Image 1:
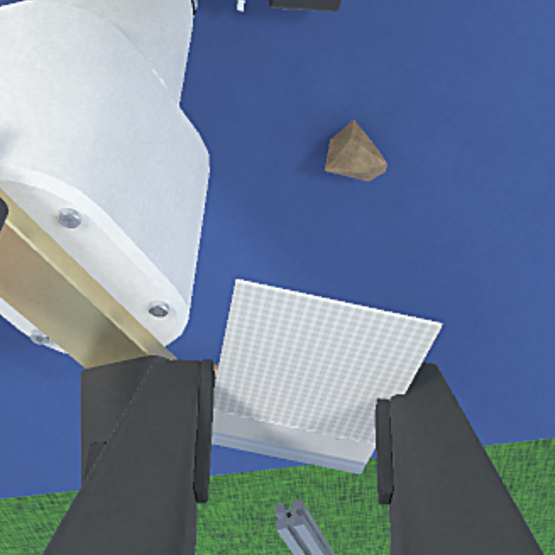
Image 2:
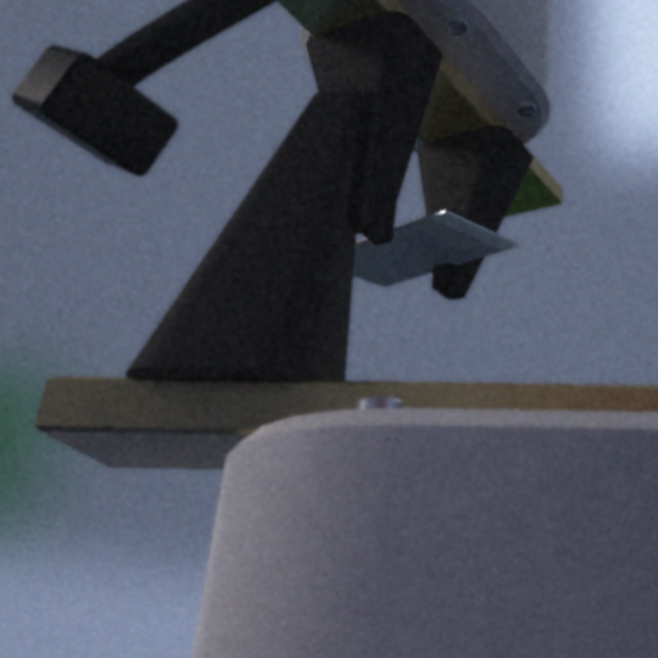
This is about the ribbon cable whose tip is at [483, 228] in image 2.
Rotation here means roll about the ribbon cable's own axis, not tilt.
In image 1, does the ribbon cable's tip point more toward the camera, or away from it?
Away
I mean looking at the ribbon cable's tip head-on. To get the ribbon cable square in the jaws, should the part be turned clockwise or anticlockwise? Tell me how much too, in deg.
Clockwise, 8°
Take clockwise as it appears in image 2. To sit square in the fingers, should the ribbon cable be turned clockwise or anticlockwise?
Clockwise
